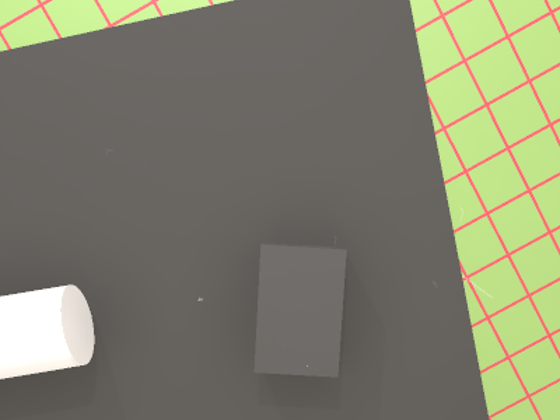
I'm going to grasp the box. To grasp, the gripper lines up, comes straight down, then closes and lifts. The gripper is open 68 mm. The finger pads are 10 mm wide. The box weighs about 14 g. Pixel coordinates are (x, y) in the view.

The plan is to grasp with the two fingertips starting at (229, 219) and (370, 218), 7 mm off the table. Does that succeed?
No
